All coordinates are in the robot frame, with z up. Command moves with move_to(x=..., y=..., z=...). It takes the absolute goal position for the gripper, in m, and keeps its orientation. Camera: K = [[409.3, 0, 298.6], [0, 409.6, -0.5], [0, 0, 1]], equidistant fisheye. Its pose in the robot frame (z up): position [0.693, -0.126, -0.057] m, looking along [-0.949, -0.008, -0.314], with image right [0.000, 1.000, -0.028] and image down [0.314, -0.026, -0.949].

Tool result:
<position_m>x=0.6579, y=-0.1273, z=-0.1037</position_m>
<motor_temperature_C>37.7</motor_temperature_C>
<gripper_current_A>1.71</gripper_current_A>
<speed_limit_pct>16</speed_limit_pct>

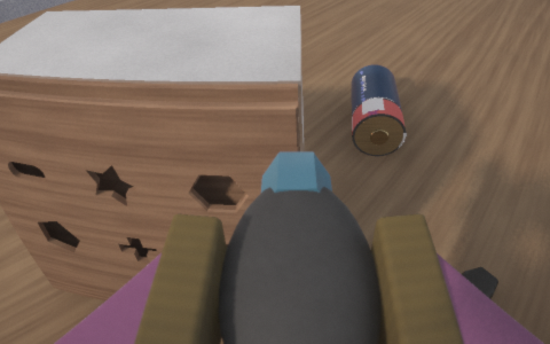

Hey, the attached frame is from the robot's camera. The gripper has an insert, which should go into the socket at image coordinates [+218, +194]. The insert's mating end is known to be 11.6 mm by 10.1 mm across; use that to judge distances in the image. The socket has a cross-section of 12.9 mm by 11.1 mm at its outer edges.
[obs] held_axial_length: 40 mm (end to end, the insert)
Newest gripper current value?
1.71 A
